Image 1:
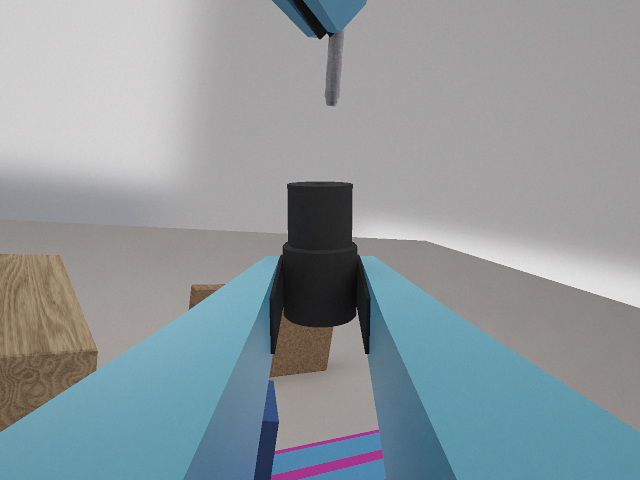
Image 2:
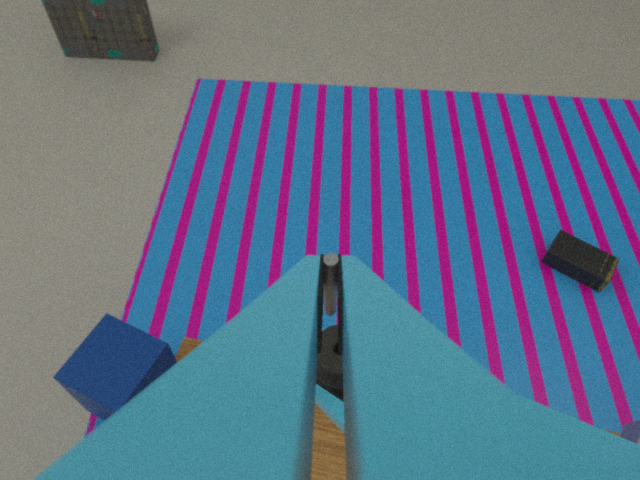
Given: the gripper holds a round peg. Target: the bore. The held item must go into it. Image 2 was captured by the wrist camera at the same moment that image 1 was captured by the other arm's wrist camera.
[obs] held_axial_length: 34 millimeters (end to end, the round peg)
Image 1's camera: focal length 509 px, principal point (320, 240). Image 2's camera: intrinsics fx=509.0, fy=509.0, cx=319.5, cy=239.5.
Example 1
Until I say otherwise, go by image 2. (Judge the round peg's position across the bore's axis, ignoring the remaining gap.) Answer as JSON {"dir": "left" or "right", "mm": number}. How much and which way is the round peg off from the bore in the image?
{"dir": "left", "mm": 2.6}
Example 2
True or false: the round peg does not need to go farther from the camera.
True
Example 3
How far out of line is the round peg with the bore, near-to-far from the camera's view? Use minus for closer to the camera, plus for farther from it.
+5.7 mm
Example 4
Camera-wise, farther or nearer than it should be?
Farther
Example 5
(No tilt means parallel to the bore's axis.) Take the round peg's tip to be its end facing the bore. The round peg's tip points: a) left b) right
a
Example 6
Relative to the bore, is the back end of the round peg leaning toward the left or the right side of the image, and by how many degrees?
Toward the right side, 2 degrees
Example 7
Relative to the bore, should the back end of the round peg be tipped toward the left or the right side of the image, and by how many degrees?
Toward the left side, 2 degrees
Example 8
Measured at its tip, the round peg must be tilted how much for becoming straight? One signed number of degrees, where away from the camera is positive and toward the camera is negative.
+4°
